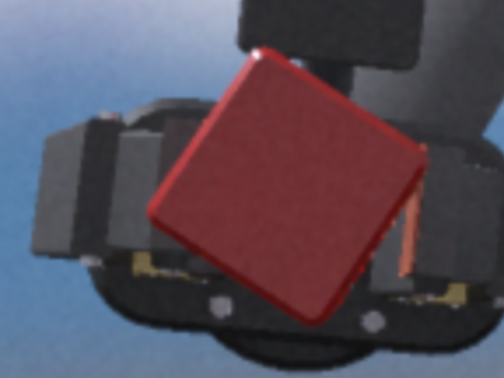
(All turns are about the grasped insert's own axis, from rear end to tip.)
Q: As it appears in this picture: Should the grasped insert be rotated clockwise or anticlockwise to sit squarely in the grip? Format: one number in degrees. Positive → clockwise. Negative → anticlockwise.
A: -27

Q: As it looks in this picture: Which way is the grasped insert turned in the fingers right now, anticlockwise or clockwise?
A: clockwise

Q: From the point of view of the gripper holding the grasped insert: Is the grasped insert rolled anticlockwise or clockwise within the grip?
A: anticlockwise

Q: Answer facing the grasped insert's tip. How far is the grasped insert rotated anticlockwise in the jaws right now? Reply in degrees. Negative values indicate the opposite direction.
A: -27
